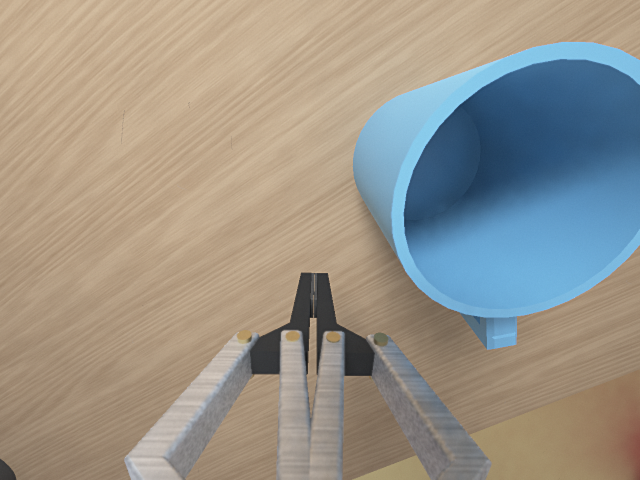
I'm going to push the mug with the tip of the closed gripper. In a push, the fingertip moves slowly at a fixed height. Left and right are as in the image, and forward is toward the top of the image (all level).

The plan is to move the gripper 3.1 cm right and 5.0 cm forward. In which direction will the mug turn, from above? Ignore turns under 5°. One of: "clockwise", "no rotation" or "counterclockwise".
clockwise

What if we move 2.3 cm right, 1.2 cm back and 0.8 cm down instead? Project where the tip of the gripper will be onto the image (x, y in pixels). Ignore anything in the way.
(359, 292)

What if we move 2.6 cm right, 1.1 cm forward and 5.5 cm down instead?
(356, 222)
